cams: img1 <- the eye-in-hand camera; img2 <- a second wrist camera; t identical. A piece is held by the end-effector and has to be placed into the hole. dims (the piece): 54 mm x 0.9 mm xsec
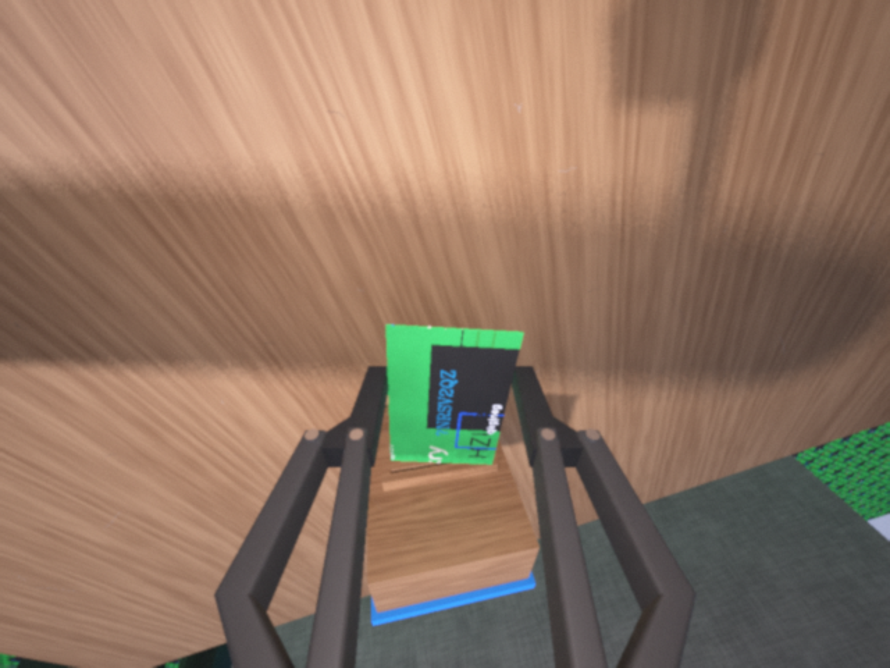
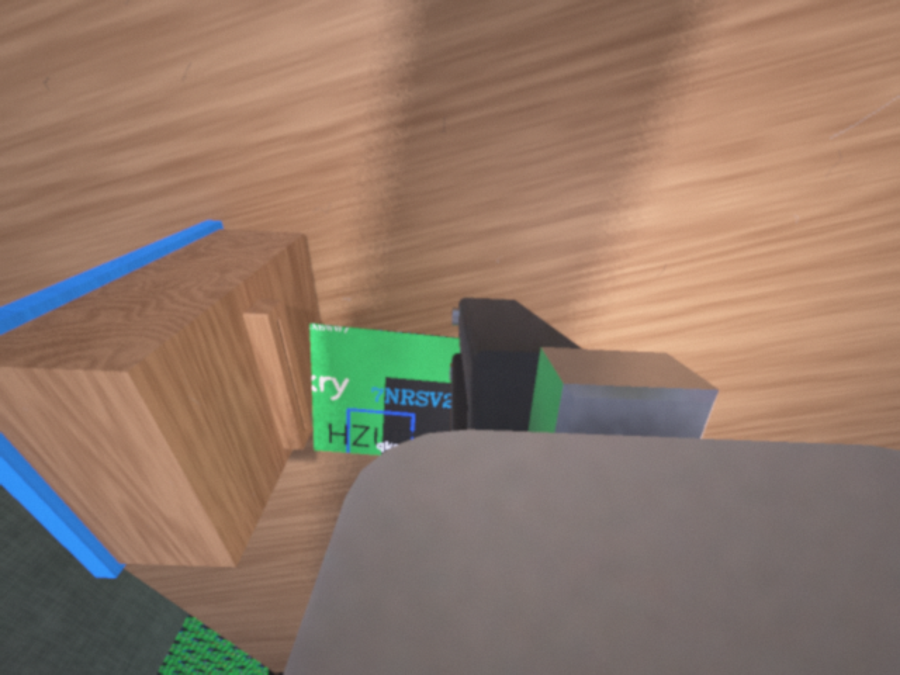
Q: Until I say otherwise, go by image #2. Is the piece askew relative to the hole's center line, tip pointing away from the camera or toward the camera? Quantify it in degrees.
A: toward, 3 degrees
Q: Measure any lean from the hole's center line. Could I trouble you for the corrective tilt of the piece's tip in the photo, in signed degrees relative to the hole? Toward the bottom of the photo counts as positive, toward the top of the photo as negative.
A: +3°
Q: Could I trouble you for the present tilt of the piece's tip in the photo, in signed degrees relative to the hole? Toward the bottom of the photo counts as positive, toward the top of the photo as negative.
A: -3°
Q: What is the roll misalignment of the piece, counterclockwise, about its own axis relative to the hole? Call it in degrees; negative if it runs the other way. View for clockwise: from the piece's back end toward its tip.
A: -11
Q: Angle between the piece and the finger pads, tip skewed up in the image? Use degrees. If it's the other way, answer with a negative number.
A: 4
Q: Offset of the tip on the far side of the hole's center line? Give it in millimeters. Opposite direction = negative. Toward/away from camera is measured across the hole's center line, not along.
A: -4.1
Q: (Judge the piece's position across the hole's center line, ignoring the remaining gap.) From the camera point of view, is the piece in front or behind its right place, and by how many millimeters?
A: In front, 4.1 mm
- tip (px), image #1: [441, 462]
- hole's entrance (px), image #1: [440, 463]
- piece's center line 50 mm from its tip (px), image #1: [448, 394]
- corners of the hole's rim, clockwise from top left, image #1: [393, 470], [485, 454], [485, 456], [393, 472]
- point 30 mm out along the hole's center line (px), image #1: [439, 428]
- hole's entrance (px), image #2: [293, 381]
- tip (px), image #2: [312, 391]
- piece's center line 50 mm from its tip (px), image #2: [444, 402]
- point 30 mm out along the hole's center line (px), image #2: [371, 384]
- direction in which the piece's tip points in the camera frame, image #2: [-0.99, -0.10, -0.06]
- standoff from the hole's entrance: 9.1 mm
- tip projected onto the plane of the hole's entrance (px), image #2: [288, 390]
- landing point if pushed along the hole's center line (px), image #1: [441, 471]
